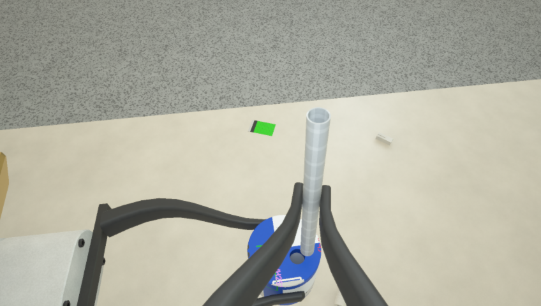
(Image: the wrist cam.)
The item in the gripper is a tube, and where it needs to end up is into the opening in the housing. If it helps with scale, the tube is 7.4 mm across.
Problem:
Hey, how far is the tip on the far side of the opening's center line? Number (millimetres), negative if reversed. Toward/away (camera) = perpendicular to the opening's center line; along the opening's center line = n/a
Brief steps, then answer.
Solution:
Tip at [307, 249], opening at [297, 256]
Gap along the axis ≈ 9.8 mm
Pushed straight in, it lands at [306, 256]
Its miss has a component of 1.9 px farther from the camera
Scale that way ≈ 1.73 px/mm
Offset = 1.9 / 1.73 = 1.1 mm
Final answer: 1.1
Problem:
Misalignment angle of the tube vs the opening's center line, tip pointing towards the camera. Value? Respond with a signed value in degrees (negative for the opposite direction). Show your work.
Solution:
Tip at [307, 249]
50 mm back along its center line: [311, 202]
If it were straight, that would be at [314, 206]
The difference has a component of 3.2 px farther from the camera
At about 2.08 px/mm, that's 3.2 / 2.08 = 1.5 mm
Its tail end leans asin(1.5 / 50) = 2° that way, so its tip points closer to the camera
Final answer: 2
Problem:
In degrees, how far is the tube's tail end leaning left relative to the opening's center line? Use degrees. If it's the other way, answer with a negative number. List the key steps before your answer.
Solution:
Tip at [307, 249]
50 mm back along its center line: [311, 202]
If it were straight, that would be at [314, 206]
The difference has a component of 3.6 px left
At about 2.38 px/mm, that's 3.6 / 2.38 = 1.5 mm
Its tail end leans asin(1.5 / 50) = 2° that way, so its tip points right
Final answer: 2
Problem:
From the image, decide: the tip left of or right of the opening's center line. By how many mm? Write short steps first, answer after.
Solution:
Tip at [307, 249], opening at [297, 256]
Gap along the axis ≈ 9.8 mm
Pushed straight in, it lands at [306, 256]
Its miss has a component of 8.6 px right
Scale that way ≈ 1.78 px/mm
Offset = 8.6 / 1.78 = 4.8 mm
Final answer: right, 4.8 mm
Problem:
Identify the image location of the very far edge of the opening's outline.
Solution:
[298, 249]
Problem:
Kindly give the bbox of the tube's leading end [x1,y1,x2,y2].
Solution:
[300, 243, 313, 256]
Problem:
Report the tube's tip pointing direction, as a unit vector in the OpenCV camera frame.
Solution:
[0.05, 0.63, 0.77]
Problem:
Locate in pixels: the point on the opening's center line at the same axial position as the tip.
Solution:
[298, 250]
